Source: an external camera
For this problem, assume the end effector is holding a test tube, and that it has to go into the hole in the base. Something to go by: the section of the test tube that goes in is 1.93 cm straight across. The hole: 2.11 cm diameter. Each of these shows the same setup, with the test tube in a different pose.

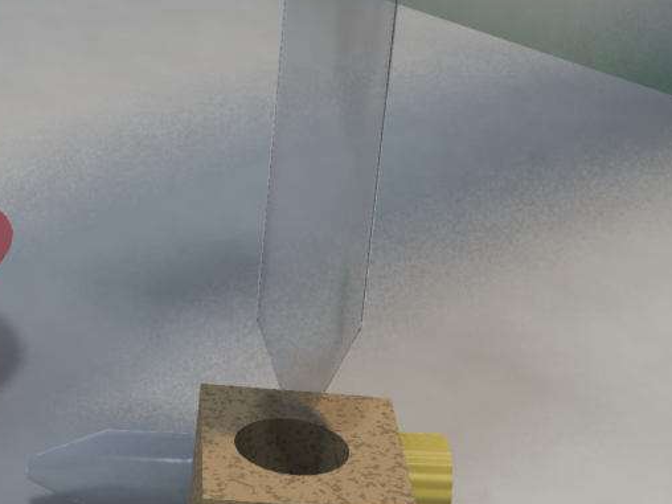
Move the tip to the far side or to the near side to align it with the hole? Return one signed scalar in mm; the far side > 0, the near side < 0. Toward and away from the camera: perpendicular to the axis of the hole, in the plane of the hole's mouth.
-4.6
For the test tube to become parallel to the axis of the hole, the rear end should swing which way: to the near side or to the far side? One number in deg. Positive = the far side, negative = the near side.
-5
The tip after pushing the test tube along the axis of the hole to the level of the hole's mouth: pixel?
[297, 434]
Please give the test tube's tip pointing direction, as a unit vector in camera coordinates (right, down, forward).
[-0.09, 0.95, 0.31]
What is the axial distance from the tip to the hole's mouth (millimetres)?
5.2

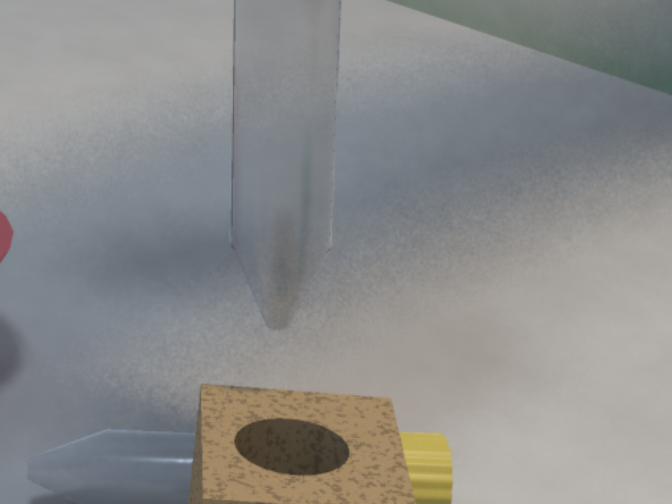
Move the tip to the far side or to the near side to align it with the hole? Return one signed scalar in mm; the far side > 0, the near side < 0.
-27.6
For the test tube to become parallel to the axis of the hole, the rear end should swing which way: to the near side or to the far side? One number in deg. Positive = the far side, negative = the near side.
2
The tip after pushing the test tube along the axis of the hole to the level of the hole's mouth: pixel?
[272, 375]
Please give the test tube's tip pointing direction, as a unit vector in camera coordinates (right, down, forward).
[-0.02, 0.91, 0.42]
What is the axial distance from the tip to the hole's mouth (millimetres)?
11.0

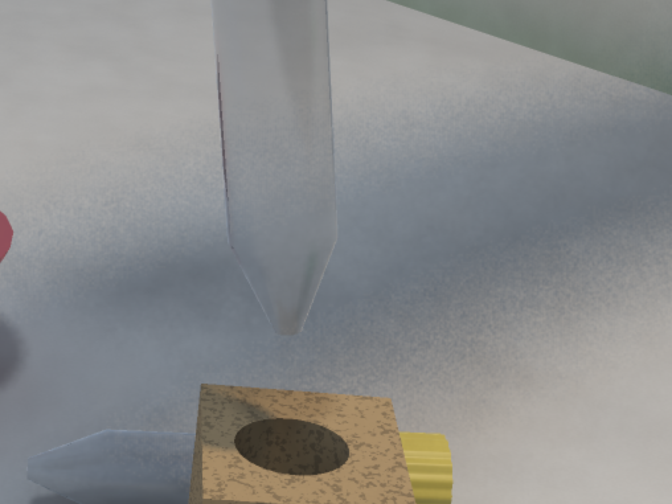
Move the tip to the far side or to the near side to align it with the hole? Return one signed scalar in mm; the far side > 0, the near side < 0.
-2.3
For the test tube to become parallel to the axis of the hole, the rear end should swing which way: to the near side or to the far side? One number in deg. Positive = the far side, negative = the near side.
-3
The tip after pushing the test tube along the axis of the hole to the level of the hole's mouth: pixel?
[274, 437]
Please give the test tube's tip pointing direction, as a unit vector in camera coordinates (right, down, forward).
[0.06, 0.94, 0.34]
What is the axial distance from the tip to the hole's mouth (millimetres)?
21.7

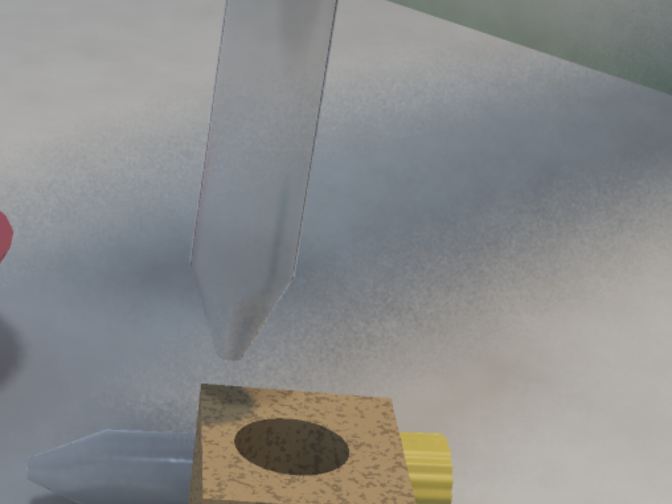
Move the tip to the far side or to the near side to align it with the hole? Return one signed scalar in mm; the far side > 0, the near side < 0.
-10.9
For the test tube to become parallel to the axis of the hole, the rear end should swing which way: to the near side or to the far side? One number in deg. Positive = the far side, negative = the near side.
-4
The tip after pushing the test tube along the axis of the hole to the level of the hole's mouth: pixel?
[223, 409]
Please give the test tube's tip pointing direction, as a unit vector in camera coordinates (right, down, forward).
[-0.15, 0.94, 0.31]
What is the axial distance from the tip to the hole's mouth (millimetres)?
11.3

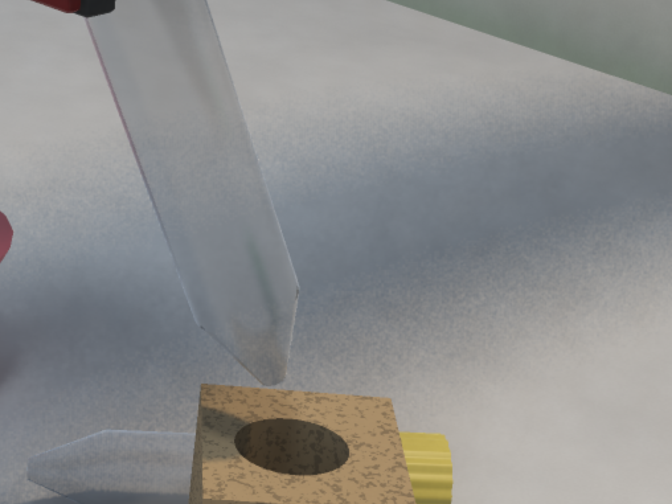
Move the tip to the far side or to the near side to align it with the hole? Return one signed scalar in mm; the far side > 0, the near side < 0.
-2.7
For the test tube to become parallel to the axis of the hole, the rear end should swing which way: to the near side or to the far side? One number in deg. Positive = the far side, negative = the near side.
12
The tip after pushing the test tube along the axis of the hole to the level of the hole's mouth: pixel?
[265, 435]
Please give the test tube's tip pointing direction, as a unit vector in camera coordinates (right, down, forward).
[0.27, 0.81, 0.52]
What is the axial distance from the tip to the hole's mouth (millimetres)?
11.9

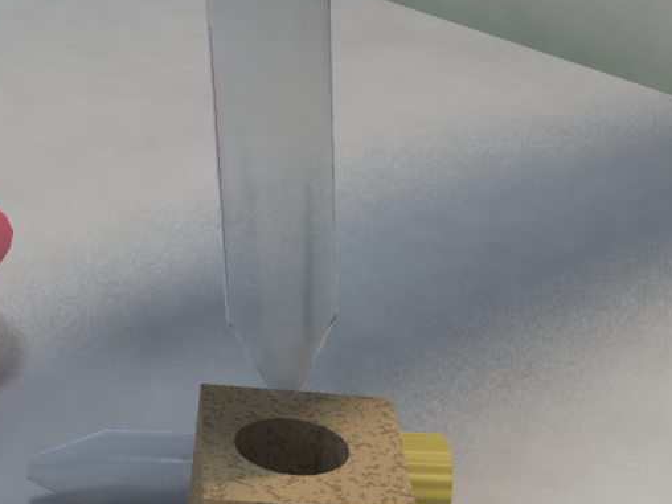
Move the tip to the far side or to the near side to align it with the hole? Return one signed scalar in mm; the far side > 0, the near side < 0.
1.8
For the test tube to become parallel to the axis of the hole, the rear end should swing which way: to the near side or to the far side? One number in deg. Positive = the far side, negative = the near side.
12
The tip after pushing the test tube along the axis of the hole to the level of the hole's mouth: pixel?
[278, 449]
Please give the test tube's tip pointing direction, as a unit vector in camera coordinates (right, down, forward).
[0.04, 0.83, 0.56]
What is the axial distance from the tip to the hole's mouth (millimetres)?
11.9
